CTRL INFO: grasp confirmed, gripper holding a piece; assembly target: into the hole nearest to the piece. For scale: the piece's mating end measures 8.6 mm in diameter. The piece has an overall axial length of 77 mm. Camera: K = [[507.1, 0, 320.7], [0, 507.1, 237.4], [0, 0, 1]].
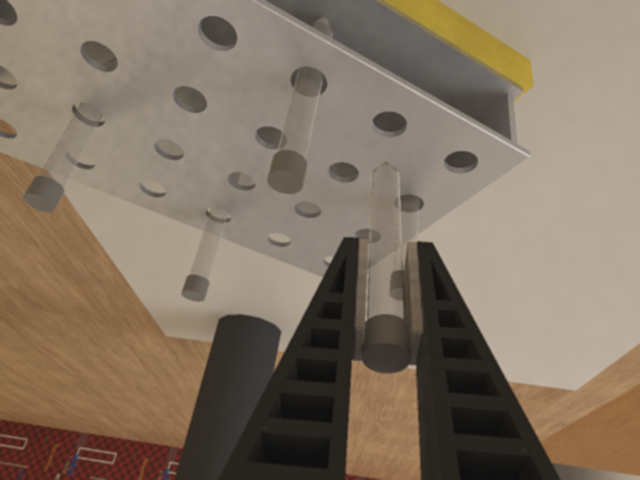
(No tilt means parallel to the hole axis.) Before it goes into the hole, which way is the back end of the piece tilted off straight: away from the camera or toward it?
The back end is tilted 17° toward the camera.
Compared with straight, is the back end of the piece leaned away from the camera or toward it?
Toward the camera
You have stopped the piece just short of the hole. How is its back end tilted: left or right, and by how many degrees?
Right, 3°
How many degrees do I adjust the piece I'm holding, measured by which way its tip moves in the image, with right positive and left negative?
3°
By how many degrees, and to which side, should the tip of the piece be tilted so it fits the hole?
3° to the right
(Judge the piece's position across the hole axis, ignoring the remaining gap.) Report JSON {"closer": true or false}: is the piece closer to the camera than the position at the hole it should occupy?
{"closer": true}
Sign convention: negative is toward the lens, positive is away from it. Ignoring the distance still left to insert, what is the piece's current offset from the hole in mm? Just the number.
-2
